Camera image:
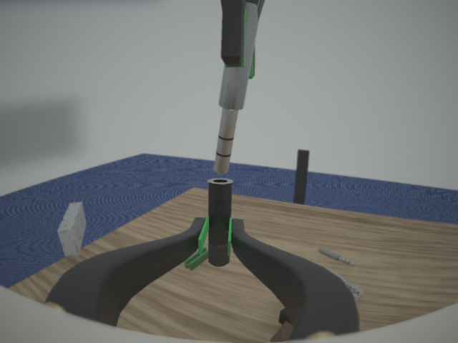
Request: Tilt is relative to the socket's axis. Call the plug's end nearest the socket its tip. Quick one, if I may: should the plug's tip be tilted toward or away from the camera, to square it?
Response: Toward

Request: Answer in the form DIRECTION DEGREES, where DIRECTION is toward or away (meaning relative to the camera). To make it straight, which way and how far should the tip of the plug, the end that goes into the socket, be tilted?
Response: toward 21

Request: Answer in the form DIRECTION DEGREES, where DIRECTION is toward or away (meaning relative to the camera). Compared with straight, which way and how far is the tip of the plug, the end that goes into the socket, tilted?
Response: away 21

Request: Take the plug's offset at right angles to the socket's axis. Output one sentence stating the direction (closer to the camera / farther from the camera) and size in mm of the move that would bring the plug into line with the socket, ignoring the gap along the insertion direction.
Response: Move it 6.6 mm farther from the camera.

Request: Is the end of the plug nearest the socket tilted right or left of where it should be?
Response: left

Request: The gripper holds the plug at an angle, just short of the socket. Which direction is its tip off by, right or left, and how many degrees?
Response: Left, 6 degrees

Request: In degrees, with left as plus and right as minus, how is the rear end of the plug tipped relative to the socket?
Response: -6°
